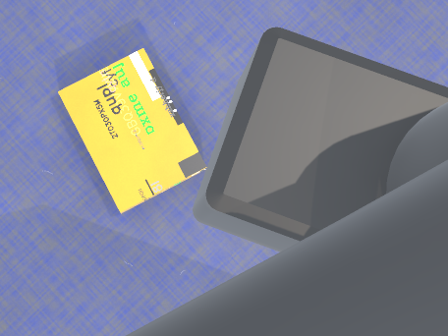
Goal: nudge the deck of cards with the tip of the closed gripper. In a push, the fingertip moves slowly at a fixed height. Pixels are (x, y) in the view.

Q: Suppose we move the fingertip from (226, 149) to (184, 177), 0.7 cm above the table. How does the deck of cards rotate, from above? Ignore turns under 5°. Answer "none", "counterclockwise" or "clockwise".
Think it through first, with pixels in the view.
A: In the view, it goes mostly left.
The center of mass is at (132, 131).
The push's line passes below the center of mass.
Pushing left, below the center of mass, turns it clockwise.
Answer: clockwise
